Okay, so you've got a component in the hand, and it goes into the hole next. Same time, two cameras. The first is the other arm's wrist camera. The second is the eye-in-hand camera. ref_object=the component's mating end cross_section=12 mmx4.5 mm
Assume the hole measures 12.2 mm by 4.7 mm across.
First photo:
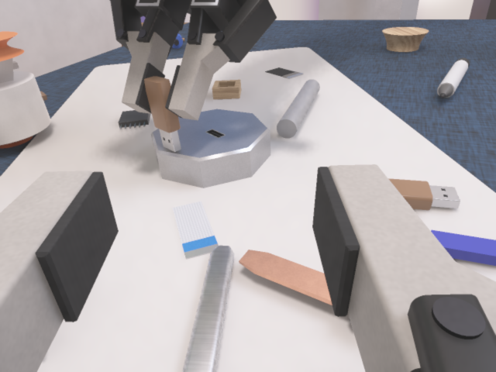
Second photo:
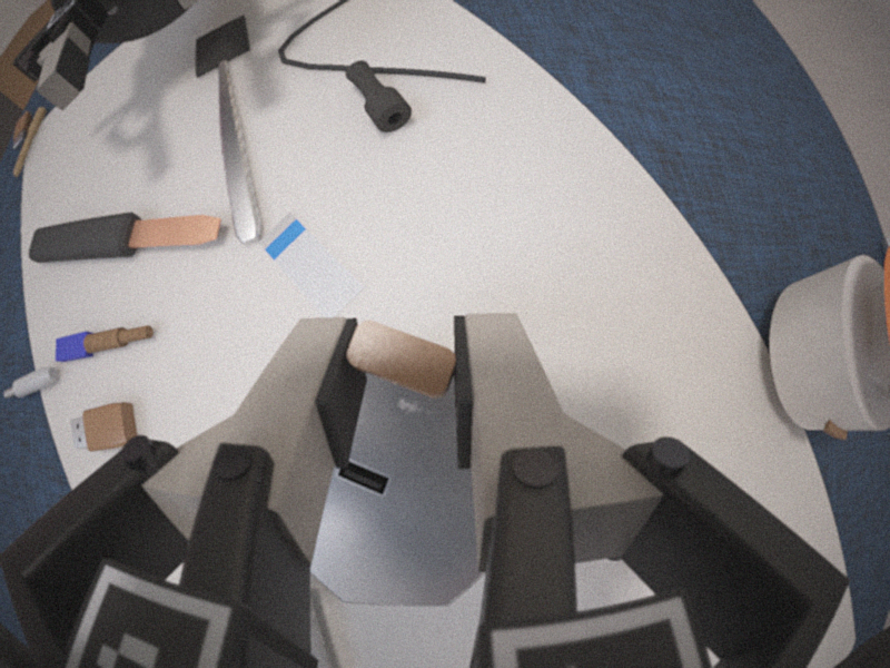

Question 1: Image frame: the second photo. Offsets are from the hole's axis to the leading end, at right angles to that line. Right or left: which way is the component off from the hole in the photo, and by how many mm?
Right, 12.1 mm
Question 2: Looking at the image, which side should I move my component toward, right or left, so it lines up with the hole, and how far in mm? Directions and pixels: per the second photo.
Left, 12.1 mm
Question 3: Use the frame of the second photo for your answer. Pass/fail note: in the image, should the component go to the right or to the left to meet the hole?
To the left
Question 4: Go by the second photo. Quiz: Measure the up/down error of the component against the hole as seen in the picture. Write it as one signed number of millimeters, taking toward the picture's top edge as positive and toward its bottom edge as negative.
+25.7 mm
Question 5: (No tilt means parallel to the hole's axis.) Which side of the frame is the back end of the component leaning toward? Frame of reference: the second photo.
Right
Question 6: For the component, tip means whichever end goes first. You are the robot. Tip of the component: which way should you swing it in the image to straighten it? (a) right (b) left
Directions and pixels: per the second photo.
a
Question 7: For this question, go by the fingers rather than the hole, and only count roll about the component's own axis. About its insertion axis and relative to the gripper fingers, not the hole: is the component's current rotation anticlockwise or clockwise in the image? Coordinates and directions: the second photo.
clockwise
